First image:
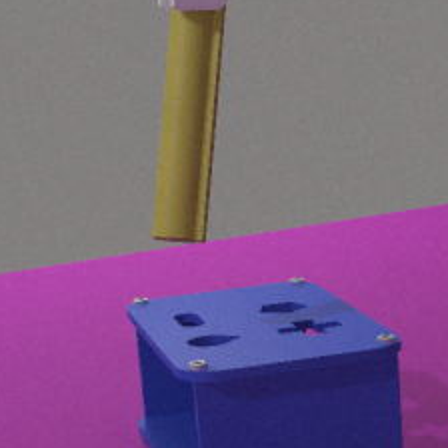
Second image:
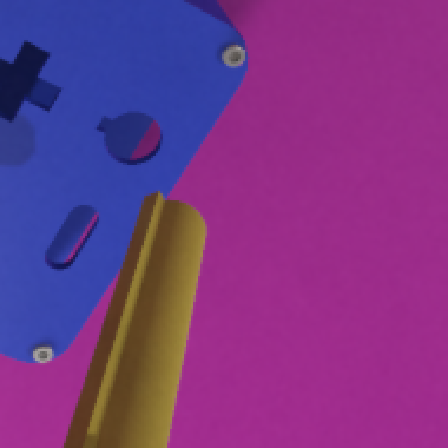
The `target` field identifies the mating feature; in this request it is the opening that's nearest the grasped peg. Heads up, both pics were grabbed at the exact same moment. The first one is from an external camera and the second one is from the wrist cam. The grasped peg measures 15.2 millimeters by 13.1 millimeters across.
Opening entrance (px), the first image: [209, 340]
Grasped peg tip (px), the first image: [174, 240]
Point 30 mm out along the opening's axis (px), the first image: [200, 238]
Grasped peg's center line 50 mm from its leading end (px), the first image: [189, 64]
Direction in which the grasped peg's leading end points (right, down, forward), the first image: [-0.09, 1.00, 0.02]
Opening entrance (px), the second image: [133, 138]
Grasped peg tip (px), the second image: [173, 226]
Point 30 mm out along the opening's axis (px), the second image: [147, 204]
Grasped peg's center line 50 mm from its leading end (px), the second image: [123, 427]
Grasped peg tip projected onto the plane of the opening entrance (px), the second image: [155, 158]
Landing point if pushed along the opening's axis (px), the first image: [184, 342]
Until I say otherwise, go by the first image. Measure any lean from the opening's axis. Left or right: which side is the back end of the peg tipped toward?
Right
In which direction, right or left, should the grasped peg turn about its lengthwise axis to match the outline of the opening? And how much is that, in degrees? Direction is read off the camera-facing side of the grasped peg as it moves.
Right, 30°
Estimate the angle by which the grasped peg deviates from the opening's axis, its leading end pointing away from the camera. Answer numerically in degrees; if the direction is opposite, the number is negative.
-13
